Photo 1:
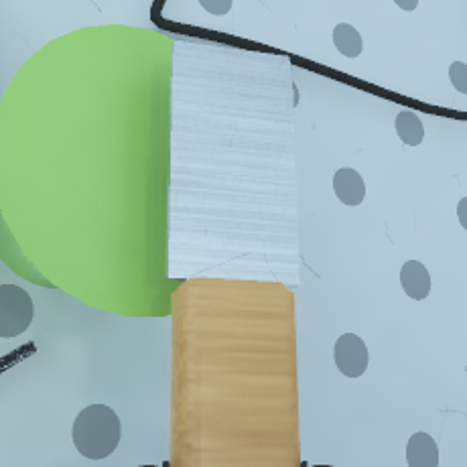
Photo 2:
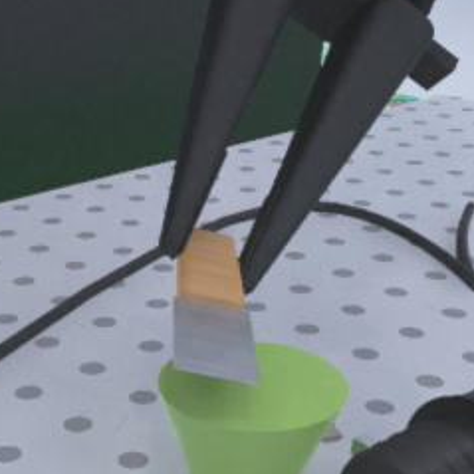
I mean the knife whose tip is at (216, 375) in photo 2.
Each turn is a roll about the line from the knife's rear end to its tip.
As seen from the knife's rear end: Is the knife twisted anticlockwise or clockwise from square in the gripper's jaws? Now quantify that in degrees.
Clockwise, 19.4°

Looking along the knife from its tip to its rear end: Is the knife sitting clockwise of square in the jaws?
No

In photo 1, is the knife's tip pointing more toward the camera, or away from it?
Away

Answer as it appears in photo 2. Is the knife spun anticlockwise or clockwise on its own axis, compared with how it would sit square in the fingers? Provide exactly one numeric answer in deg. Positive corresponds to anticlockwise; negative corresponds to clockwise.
19.4

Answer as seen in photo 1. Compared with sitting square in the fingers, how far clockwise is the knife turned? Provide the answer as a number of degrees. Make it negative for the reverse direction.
19.4
